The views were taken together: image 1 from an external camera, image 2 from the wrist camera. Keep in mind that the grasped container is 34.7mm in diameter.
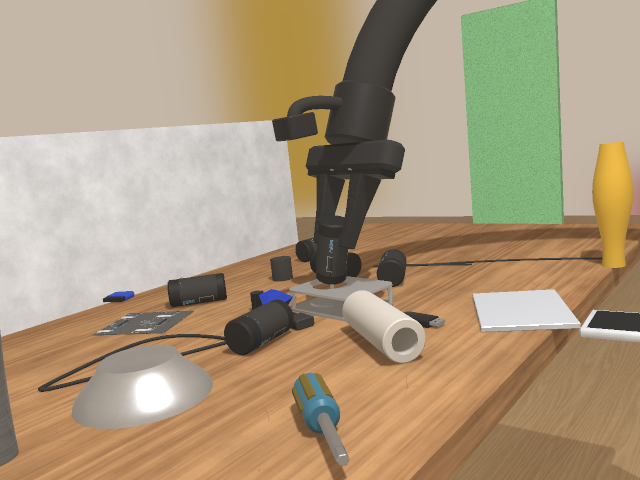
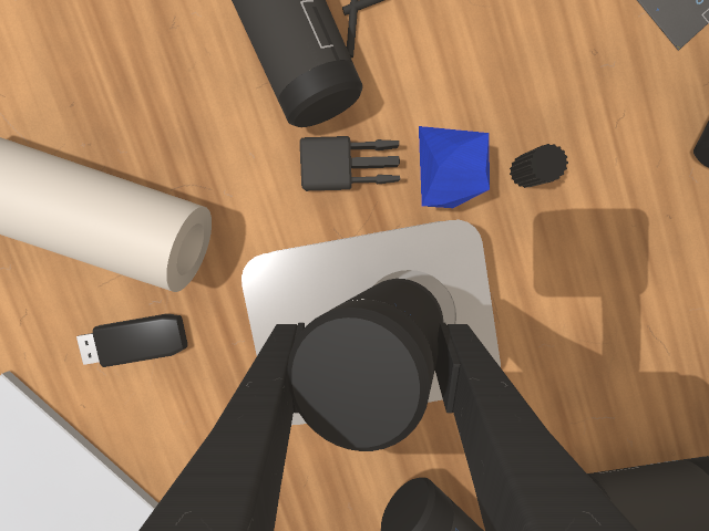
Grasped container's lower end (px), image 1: (331, 278)
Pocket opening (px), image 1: (329, 284)
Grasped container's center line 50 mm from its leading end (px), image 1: (332, 237)
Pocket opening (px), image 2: (408, 317)
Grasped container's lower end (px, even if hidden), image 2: (399, 320)
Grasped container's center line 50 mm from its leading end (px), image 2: (372, 356)
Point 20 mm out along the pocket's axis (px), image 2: (415, 329)
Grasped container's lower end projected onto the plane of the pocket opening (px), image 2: (397, 316)
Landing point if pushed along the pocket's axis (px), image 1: (331, 285)
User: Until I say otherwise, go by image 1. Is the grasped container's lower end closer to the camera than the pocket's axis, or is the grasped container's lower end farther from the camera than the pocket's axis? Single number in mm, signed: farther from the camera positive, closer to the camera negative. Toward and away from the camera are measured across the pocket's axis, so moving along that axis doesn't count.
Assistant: -4
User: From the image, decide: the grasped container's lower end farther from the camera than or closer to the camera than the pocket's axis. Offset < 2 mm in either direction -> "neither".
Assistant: Closer
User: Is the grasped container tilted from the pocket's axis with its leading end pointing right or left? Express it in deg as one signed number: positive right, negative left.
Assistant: -7.8
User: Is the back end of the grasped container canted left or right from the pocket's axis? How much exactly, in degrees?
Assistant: Right, 7.8°
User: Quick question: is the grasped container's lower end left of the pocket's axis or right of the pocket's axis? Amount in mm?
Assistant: Right, 2 mm
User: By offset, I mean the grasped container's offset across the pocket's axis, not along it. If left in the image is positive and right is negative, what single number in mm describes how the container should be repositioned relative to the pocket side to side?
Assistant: +2 mm
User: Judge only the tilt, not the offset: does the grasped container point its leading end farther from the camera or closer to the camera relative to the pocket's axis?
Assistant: Farther
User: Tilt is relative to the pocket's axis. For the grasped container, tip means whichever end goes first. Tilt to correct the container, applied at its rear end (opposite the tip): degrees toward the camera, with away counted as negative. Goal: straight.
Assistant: -13.2°
